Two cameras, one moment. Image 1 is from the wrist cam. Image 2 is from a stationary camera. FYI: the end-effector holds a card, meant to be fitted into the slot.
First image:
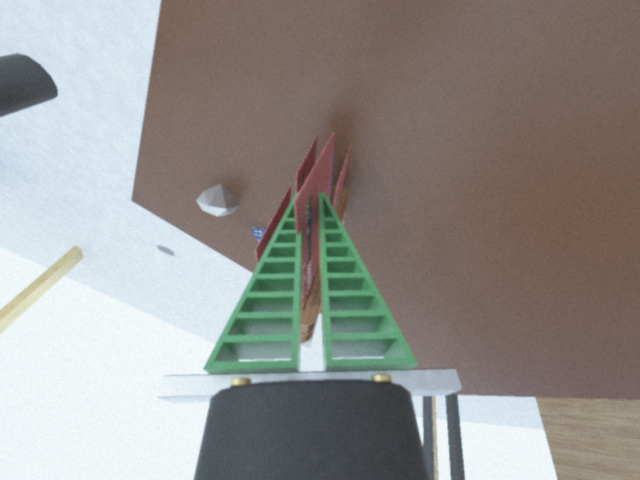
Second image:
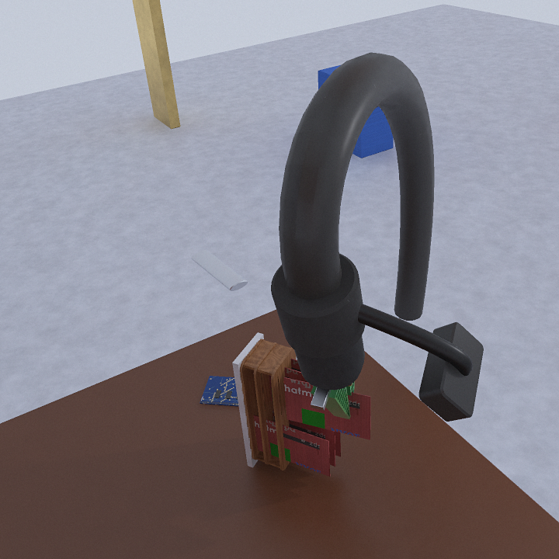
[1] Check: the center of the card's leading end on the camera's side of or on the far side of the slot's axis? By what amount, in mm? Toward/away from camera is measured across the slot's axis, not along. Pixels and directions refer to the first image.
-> 0.1 mm to the far side
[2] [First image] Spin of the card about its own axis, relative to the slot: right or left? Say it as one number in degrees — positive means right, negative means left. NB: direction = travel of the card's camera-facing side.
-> -3
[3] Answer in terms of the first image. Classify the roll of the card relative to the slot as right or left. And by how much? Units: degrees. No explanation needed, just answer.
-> 3° left
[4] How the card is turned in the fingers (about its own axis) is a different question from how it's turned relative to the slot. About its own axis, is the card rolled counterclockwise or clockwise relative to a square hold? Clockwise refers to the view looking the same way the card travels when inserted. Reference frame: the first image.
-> Clockwise
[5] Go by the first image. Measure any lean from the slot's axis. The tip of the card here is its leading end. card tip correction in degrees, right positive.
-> -5
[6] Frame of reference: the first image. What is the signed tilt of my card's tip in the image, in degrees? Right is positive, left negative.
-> 5°
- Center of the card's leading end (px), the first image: (315, 270)
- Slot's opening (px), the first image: (314, 275)
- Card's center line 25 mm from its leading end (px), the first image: (315, 248)
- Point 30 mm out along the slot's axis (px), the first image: (319, 250)
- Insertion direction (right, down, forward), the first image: [-0.11, 0.63, 0.77]
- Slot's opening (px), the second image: (279, 396)
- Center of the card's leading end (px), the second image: (285, 398)
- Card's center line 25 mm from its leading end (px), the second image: (309, 404)
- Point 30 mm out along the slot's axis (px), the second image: (307, 405)
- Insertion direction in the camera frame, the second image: [-0.88, -0.21, 0.42]
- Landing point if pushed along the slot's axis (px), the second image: (279, 396)
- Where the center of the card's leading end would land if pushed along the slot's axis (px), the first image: (314, 275)
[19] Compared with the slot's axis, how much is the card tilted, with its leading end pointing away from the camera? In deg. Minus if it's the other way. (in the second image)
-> -2
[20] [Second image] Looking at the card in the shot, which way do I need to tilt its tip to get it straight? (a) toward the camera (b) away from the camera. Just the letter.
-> b
